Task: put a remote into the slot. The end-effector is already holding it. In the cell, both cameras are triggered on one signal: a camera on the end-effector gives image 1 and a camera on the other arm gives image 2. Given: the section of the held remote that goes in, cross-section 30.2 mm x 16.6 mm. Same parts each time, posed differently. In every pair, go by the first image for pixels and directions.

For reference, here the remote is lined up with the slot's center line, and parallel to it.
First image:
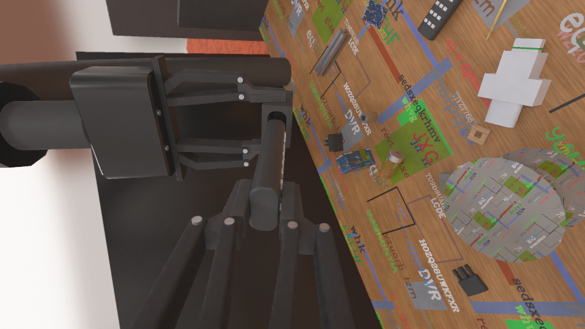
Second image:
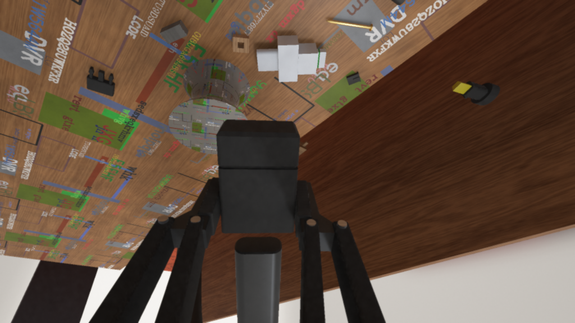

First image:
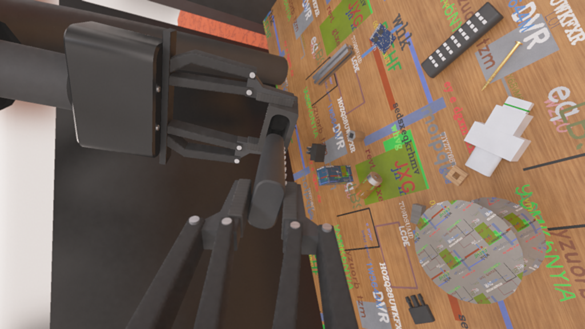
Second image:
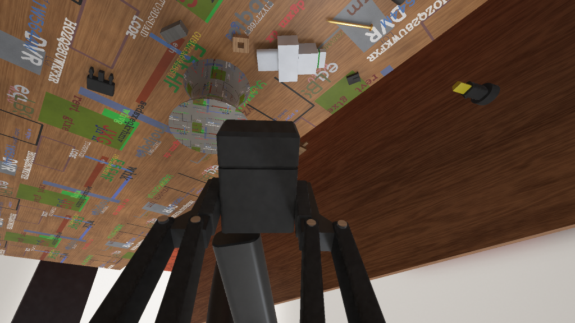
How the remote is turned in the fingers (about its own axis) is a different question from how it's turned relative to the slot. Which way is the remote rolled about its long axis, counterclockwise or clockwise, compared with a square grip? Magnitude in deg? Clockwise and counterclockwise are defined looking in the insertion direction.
Clockwise, 14°
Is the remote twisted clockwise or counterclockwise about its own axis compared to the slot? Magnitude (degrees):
Clockwise, 1°
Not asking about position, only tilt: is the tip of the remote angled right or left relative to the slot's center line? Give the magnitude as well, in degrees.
Left, 1°
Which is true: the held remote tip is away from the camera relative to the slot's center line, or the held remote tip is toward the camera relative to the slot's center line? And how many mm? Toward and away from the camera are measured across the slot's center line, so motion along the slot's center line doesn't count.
Away, 14 mm
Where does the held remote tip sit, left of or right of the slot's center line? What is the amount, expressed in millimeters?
Left, 3 mm

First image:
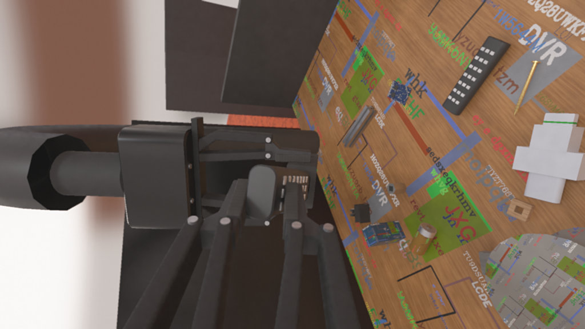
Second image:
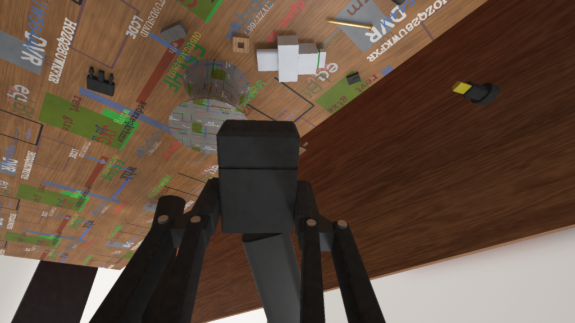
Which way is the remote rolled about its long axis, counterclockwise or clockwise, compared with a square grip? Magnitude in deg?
Clockwise, 4°
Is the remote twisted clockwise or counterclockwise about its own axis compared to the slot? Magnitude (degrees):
0°
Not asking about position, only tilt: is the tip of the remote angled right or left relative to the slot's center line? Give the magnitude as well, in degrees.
Right, 11°
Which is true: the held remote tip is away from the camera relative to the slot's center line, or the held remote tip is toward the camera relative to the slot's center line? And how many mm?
Toward, 4 mm
